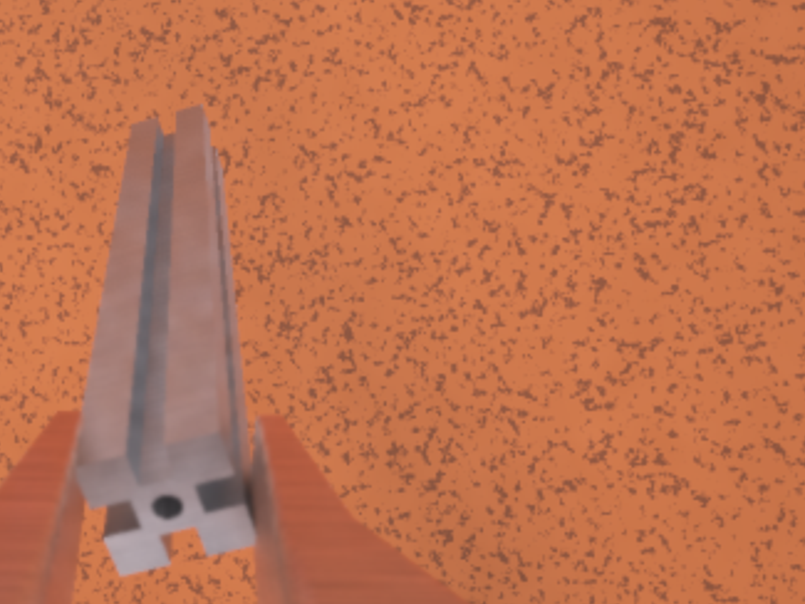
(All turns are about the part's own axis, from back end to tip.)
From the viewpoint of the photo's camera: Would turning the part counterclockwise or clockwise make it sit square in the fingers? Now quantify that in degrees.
Clockwise, 19°
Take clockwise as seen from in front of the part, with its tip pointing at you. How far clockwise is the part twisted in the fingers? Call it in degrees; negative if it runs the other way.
+19
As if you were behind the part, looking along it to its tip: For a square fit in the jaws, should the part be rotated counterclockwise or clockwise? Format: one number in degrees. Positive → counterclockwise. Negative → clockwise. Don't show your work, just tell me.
-19
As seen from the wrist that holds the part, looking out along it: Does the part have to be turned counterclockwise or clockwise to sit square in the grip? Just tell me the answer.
Clockwise
